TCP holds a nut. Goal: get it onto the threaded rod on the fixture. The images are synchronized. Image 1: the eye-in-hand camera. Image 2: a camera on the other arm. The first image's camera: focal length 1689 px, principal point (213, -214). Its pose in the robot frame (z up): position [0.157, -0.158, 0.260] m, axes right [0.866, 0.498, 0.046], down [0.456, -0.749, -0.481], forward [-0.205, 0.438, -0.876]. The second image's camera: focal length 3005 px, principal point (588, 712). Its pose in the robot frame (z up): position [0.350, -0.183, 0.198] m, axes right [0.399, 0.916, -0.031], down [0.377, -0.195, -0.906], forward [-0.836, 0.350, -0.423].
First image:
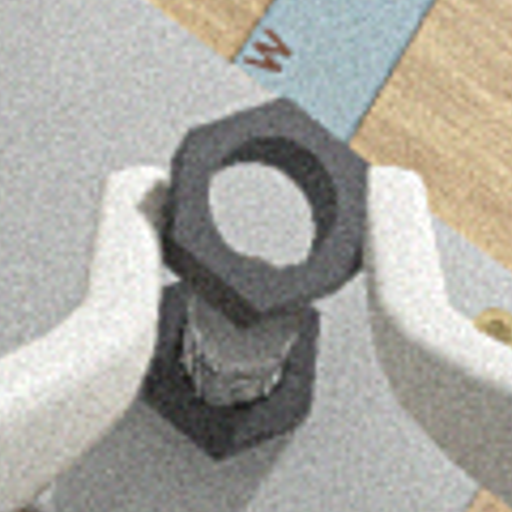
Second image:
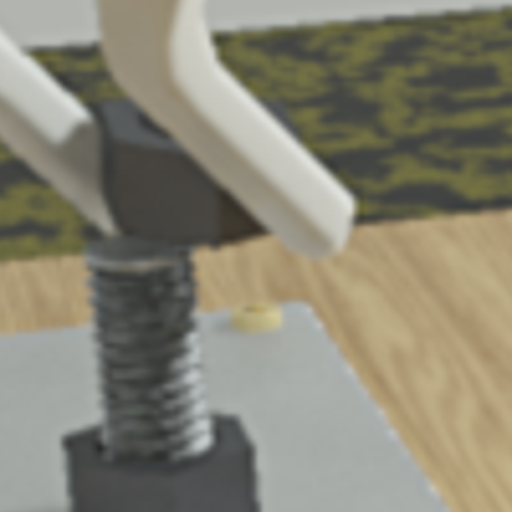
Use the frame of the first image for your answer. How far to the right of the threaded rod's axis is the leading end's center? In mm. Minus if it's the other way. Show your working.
Leading end at (252, 224), threaded rod at (245, 310)
Gap along the axis ≈ 1.1 mm
Pushed straight on, it lands at (251, 228)
Its miss has a component of 6.8 px to the right
Scale that way ≈ 14.21 px/mm
Offset = 6.8 / 14.21 = 0.5 mm
Final answer: 0.5
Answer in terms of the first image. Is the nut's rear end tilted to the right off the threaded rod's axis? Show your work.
Leading end at (252, 224)
10 mm back along its center line: (284, 186)
If it were straight, that would be at (262, 186)
The difference has a component of 22.0 px to the right
At about 15.27 px/mm, that's 22.0 / 15.27 = 1.4 mm
Its rear end leans asin(1.4 / 10) = 8° that way, so its leading end points to the left
Final answer: Yes
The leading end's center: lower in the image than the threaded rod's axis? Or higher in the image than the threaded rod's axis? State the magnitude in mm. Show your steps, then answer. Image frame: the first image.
Leading end at (252, 224), threaded rod at (245, 310)
Gap along the axis ≈ 1.1 mm
Pushed straight on, it lands at (251, 228)
Its miss has a component of 81.7 px toward the top of the picture
Scale that way ≈ 14.44 px/mm
Offset = 81.7 / 14.44 = 5.7 mm
Final answer: Higher, 5.7 mm
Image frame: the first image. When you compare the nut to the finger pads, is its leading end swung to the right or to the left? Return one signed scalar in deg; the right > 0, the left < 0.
-13
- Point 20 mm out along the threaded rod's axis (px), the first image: (267, 239)
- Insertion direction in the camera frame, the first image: [-0.05, 0.48, 0.88]
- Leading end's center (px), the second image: (198, 213)
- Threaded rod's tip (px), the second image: (138, 246)
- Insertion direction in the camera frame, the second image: [0.03, 0.91, 0.42]
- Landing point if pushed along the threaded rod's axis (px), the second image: (199, 228)
